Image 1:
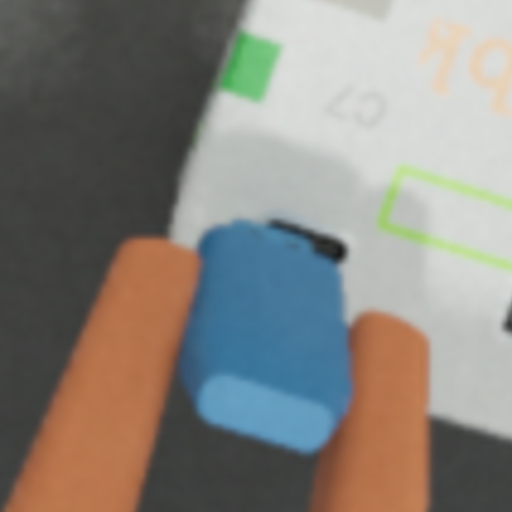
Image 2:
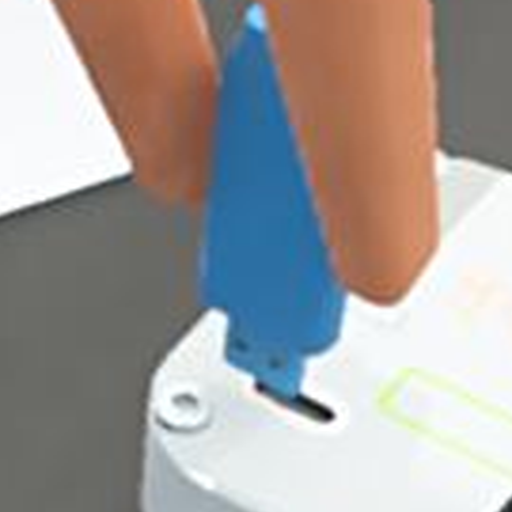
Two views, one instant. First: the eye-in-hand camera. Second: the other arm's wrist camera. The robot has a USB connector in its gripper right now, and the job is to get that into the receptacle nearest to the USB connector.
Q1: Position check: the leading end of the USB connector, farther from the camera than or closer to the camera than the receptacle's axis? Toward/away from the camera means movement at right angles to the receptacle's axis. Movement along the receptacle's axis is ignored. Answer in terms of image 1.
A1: closer

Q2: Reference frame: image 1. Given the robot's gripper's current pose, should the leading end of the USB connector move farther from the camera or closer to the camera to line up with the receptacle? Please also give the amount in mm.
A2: farther, 1 mm

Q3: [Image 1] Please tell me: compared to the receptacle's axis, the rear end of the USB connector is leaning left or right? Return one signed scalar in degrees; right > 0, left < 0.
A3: 0

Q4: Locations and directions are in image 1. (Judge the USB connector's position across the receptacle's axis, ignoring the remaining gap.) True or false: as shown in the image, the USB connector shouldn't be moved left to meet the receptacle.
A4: True

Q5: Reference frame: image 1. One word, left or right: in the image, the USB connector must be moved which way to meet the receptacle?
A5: right

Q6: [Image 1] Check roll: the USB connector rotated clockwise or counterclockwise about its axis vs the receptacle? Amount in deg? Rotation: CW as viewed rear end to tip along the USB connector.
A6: clockwise, 1°

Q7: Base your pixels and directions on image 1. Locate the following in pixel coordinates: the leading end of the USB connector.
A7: [269, 240]

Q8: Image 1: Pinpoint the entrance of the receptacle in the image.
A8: [305, 242]

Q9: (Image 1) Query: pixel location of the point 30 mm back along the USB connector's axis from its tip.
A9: [266, 369]

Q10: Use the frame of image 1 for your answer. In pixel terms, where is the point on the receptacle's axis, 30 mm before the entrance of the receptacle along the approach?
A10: [307, 367]

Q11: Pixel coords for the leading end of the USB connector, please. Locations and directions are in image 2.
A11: [262, 373]

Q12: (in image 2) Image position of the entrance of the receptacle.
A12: [294, 400]

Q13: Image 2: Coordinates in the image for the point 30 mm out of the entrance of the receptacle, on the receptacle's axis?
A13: [331, 140]

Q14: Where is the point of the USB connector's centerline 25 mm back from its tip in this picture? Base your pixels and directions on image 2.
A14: [290, 159]

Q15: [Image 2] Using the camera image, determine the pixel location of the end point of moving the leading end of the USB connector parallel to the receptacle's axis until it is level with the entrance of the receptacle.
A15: [260, 385]

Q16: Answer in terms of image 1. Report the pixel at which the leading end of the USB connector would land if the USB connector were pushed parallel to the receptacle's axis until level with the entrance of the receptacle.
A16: [269, 234]
